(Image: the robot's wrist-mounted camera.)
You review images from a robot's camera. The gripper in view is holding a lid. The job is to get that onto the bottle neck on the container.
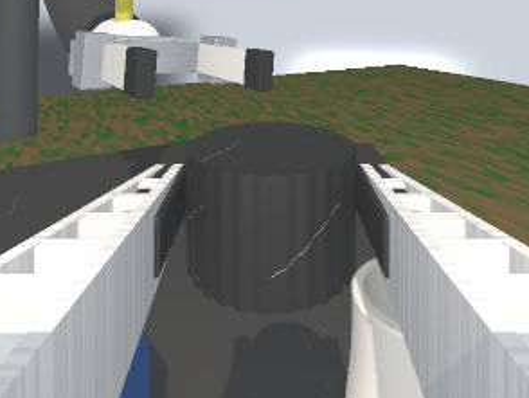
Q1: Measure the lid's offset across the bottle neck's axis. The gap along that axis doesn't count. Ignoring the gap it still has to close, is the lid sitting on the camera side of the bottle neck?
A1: Yes
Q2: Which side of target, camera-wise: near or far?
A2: Near.
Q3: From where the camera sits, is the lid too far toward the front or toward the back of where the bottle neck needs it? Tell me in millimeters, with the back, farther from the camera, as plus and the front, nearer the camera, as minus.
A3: -7.1 mm
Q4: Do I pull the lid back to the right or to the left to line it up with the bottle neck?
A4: right
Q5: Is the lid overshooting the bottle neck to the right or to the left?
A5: left
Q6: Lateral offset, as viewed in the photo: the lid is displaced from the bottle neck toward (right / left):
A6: Left
